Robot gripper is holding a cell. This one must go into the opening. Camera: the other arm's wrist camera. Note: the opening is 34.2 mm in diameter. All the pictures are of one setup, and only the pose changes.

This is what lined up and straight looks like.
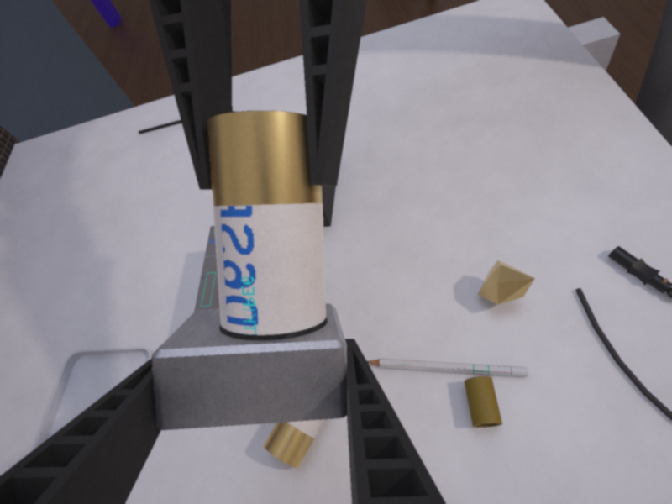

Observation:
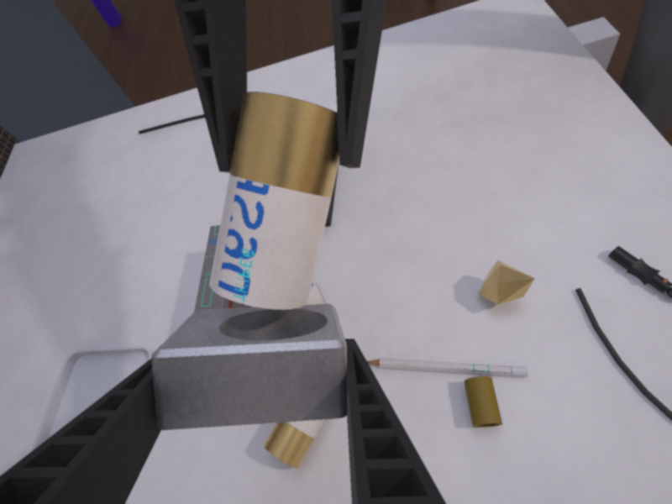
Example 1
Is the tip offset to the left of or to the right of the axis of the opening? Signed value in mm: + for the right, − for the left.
-4.2
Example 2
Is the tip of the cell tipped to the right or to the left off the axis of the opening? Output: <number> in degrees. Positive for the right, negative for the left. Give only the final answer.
-14
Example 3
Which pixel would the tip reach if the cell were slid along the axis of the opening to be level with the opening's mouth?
[261, 315]
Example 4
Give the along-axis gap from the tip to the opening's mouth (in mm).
8.2

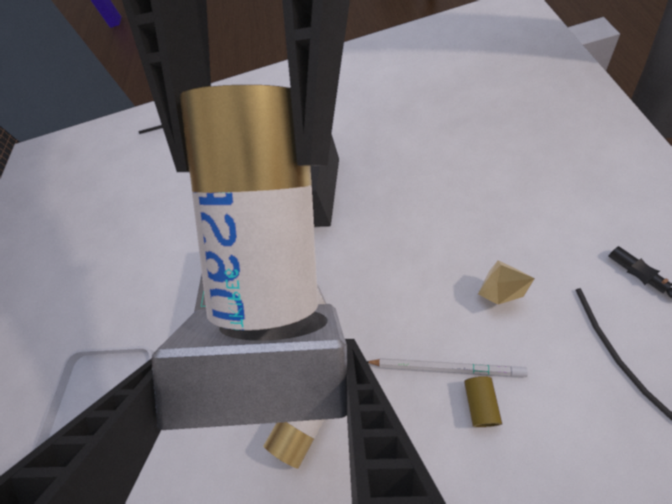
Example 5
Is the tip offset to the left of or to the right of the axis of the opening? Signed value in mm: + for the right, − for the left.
-3.1
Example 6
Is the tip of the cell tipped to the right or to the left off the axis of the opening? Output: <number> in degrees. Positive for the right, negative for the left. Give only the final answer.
2
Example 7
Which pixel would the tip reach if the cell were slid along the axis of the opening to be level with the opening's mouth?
[264, 328]
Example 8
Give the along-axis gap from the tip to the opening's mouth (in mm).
6.3

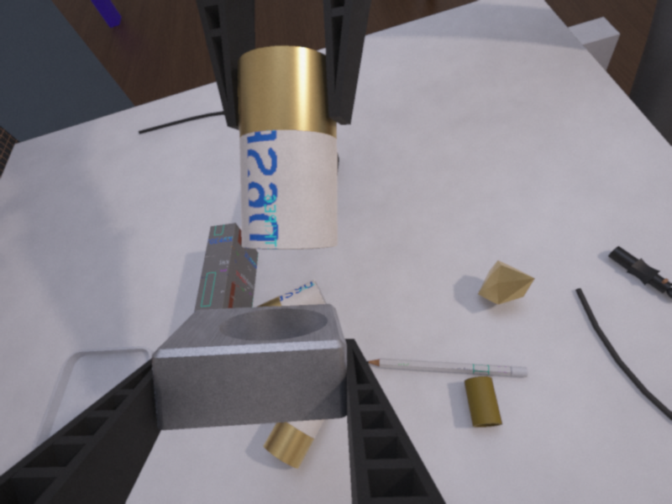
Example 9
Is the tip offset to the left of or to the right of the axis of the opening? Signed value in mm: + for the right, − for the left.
6.4
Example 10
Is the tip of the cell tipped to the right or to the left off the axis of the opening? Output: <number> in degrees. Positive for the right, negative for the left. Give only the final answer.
-2
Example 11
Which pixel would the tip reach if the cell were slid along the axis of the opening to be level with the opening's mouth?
[293, 309]
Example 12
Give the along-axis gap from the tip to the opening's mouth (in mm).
22.7

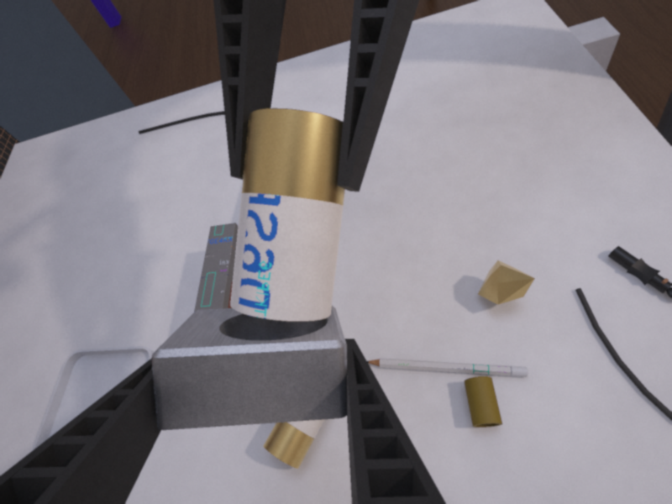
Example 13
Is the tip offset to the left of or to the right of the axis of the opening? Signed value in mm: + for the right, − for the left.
2.4
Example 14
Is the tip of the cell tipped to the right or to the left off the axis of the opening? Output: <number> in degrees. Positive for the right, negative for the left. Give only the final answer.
-9
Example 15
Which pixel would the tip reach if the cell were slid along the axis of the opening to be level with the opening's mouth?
[281, 317]
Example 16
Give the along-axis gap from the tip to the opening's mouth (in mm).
2.8

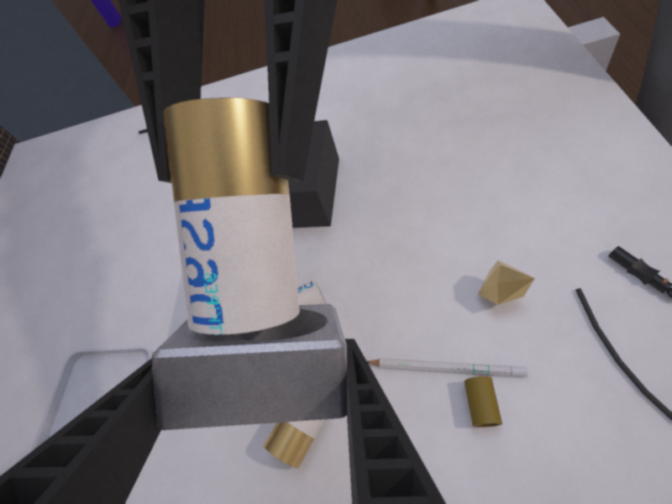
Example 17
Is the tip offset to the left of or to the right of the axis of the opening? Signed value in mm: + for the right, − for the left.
-8.8
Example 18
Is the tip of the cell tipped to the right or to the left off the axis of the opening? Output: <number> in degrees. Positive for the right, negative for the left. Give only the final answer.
2
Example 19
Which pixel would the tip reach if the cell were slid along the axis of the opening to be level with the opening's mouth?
[246, 328]
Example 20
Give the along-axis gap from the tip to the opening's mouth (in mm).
3.2

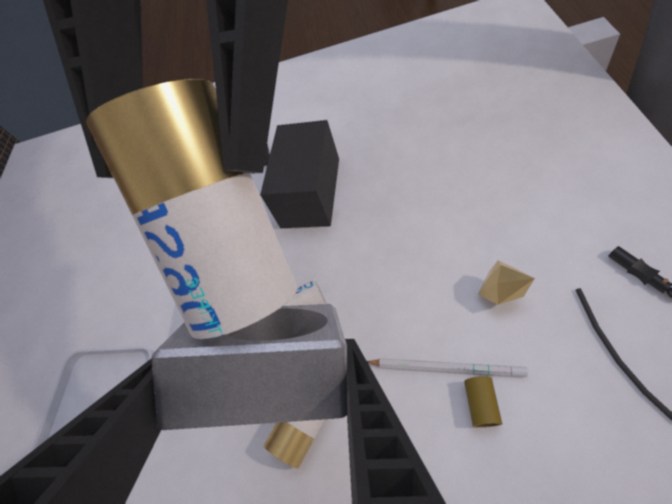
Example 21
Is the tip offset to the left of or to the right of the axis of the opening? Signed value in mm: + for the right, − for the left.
-8.5
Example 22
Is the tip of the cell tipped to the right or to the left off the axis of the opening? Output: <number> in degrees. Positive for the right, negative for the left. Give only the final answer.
20
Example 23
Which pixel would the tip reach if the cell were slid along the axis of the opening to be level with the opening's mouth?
[246, 332]
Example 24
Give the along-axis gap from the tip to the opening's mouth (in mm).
7.0
